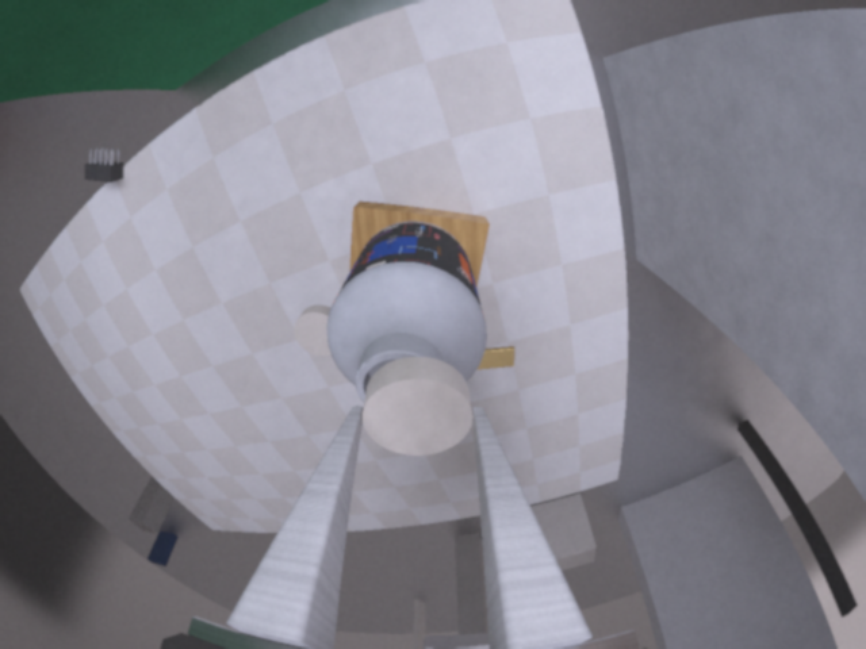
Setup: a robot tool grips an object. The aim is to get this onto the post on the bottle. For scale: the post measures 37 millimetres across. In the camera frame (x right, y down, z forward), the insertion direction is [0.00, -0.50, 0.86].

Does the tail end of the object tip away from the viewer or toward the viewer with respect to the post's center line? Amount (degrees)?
0°

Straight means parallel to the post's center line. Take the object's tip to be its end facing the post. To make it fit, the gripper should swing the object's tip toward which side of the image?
Right

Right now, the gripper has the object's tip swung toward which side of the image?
Left
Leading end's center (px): x=417, y=397
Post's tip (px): x=400, y=389
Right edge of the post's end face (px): x=443, y=392
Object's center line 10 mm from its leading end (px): x=417, y=415
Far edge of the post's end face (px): x=398, y=419
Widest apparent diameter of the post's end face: 87 px
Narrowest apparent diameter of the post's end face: 66 px
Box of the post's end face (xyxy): [357, 353, 444, 419]
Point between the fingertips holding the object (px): x=417, y=411
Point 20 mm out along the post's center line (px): x=396, y=424
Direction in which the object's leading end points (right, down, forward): [-0.04, -0.51, 0.86]
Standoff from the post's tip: 3.4 mm
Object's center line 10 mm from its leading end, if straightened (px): x=416, y=415
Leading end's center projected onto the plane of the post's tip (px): x=417, y=392
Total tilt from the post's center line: 2°
